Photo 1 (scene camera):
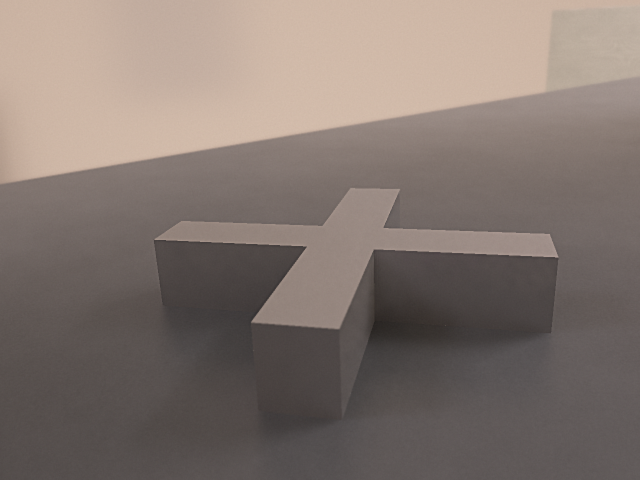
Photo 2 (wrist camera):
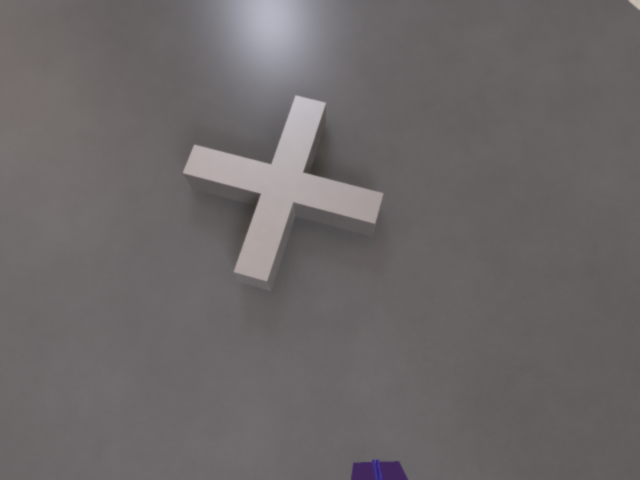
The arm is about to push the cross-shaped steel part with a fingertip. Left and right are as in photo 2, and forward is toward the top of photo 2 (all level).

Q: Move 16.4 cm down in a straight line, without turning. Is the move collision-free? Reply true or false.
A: false
